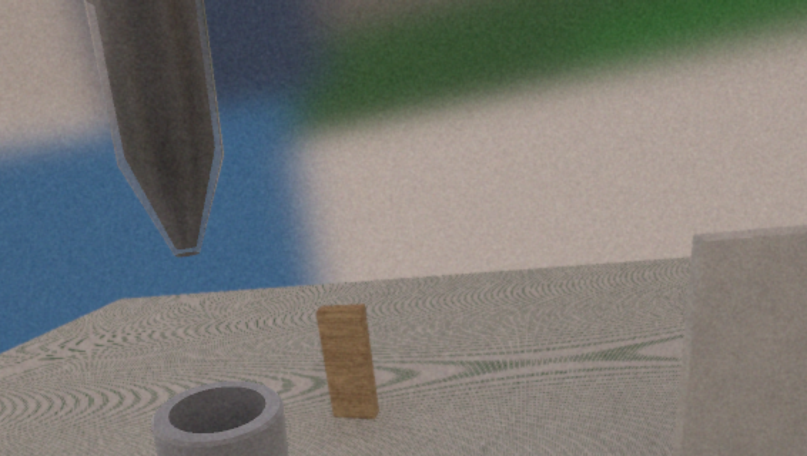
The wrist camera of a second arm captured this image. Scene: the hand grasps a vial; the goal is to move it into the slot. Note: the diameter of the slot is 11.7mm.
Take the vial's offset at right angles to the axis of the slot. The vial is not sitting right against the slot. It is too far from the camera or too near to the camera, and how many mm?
Too far from the camera, by 2.0 mm.

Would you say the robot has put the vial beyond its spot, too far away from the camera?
Yes

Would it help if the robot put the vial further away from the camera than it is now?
No
